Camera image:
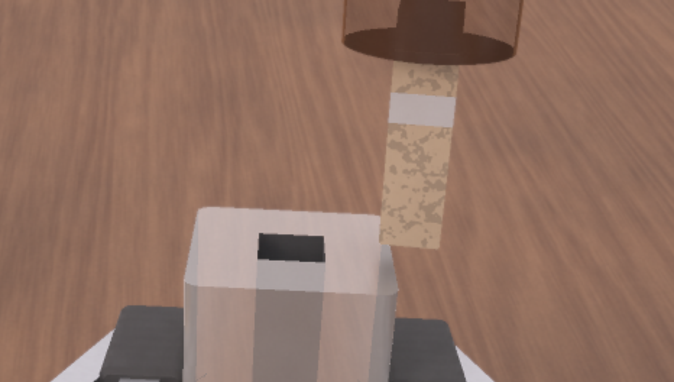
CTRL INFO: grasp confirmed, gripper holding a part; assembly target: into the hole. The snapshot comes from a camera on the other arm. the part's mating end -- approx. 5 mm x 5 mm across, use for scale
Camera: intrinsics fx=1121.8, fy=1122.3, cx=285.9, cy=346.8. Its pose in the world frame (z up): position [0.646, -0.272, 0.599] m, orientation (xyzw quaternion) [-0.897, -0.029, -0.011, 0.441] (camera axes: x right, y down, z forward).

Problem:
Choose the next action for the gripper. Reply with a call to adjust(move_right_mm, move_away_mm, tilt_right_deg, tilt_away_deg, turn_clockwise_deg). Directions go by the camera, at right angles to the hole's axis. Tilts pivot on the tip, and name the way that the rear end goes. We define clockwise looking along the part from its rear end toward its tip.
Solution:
adjust(-9.9, -0.5, 1, 1, -8)

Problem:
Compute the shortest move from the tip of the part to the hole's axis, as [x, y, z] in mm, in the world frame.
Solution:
[-10.0, 0.0, 0.0]

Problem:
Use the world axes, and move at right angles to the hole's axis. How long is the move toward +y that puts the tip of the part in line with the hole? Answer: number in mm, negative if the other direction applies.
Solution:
0.0

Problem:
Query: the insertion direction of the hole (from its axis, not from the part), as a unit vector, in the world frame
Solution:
[0.00, -0.16, -0.99]

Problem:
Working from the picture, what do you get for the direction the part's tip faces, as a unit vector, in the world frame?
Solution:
[0.01, -0.15, -0.99]
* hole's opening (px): (291, 247)
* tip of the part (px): (410, 235)
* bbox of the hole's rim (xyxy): [257, 233, 325, 262]
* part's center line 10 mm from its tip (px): (421, 120)
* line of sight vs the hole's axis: 67 degrees
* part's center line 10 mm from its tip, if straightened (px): (422, 120)
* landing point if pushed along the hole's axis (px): (408, 254)
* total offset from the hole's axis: 10.0 mm
